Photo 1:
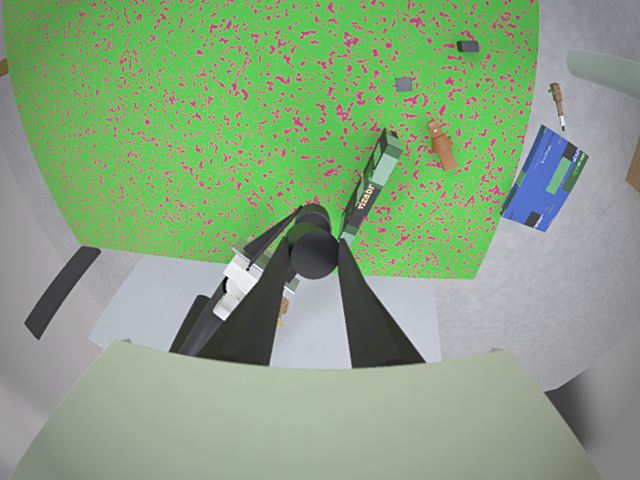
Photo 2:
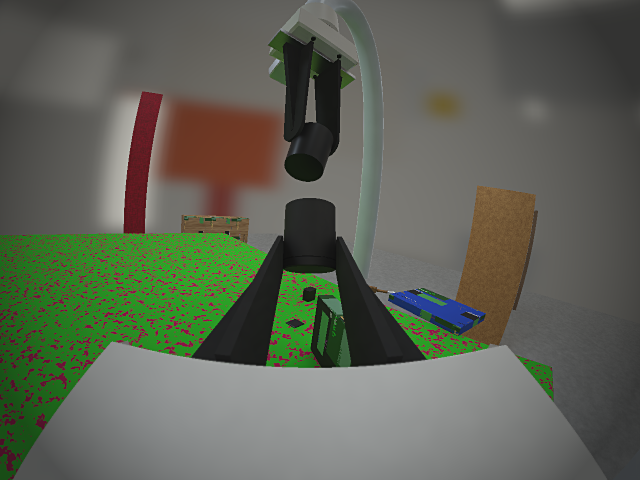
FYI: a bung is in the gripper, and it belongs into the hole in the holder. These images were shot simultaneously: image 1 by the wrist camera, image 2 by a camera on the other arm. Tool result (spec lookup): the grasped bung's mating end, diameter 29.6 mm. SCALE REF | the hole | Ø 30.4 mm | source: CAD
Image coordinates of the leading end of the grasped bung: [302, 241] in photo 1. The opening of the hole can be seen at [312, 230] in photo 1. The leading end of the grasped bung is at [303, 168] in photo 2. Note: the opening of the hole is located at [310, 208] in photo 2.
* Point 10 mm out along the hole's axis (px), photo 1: [312, 234]
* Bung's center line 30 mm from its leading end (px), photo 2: [312, 141]
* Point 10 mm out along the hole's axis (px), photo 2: [310, 194]
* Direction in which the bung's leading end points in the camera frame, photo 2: [-0.18, 0.86, -0.48]
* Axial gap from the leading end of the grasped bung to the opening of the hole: 28.6 mm
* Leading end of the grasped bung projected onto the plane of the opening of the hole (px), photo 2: [302, 206]
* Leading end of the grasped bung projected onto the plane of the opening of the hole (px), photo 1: [304, 230]

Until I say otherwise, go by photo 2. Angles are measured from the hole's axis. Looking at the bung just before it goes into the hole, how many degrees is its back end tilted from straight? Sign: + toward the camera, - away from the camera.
-13°

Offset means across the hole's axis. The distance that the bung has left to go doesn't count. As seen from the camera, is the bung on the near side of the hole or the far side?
near

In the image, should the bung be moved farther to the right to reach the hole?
Yes

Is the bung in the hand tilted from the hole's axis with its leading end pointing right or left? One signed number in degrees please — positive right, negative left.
-11
